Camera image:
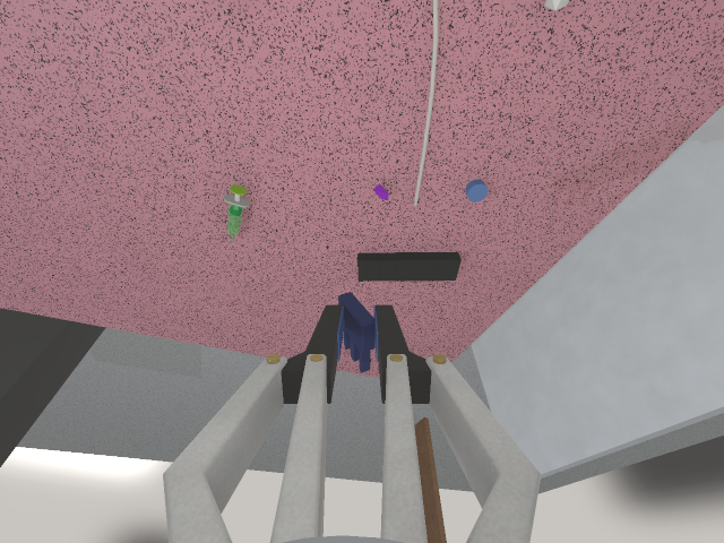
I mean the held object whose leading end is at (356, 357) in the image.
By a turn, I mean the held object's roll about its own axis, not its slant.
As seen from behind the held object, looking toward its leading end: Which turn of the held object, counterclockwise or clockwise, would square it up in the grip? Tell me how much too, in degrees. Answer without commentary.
clockwise, 28 deg
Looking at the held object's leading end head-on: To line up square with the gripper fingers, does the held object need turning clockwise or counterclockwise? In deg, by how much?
counterclockwise, 28 deg
